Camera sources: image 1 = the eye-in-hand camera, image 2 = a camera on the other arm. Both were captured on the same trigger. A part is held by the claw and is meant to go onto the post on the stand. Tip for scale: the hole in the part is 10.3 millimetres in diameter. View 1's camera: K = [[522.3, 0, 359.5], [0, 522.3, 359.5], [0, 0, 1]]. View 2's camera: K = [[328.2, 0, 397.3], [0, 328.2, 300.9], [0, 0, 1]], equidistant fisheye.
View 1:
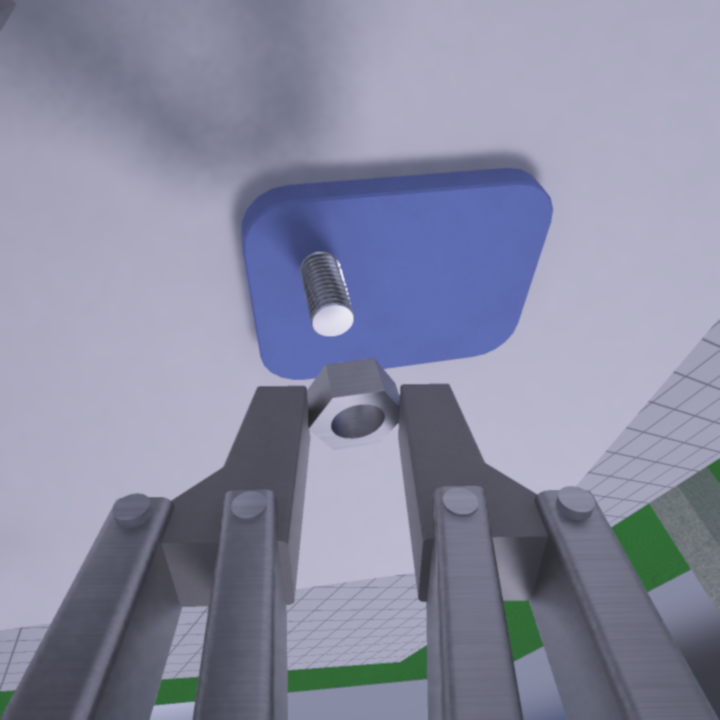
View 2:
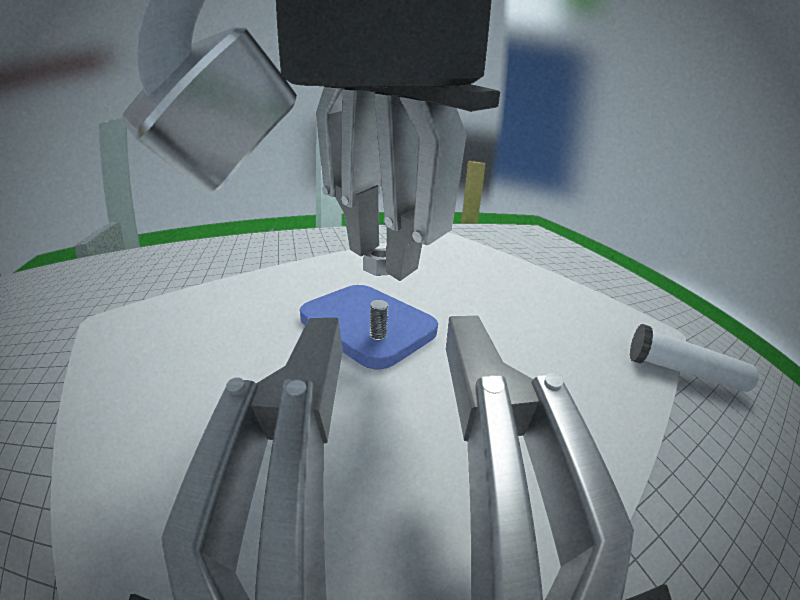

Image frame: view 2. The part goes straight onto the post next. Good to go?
Yes. It's lined up and straight, so guide it straight on.
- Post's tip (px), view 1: (333, 321)
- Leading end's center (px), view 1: (349, 388)
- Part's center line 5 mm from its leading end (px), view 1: (354, 407)
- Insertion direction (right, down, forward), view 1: [-0.20, -0.71, 0.67]
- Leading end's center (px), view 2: (380, 269)
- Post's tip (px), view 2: (379, 303)
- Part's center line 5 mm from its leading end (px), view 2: (381, 260)
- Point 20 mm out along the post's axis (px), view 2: (380, 269)
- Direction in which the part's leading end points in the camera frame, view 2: [-0.06, 0.88, 0.47]
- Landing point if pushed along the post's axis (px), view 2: (379, 303)
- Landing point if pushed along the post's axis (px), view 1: (332, 321)
